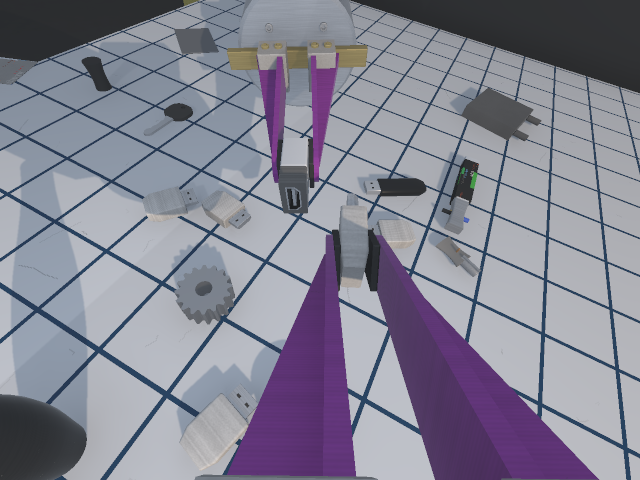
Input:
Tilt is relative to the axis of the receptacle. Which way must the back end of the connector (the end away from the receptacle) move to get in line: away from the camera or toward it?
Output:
Away from the camera
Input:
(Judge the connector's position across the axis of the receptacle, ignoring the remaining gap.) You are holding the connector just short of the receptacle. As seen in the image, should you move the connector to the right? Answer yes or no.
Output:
No
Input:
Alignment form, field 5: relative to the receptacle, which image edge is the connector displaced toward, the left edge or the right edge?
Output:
Right edge
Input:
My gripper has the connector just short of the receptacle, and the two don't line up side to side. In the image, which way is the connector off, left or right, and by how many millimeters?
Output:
Right, 25 mm
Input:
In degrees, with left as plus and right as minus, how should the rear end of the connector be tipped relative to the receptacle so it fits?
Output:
-3°
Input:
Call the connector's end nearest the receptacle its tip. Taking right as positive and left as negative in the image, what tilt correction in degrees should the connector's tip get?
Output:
-3°
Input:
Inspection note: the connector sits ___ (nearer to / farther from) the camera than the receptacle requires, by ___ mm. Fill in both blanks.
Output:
Nearer to, 6 mm
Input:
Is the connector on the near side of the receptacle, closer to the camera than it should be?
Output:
Yes
